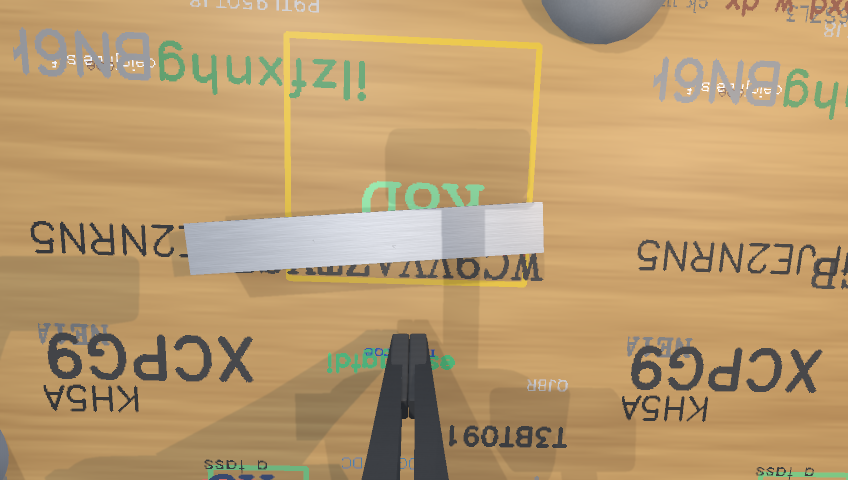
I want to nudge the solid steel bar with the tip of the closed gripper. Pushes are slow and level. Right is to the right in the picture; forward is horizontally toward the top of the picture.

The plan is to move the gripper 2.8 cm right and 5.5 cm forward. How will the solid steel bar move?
It slides, and turns counterclockwise by about 15° (seen from above).
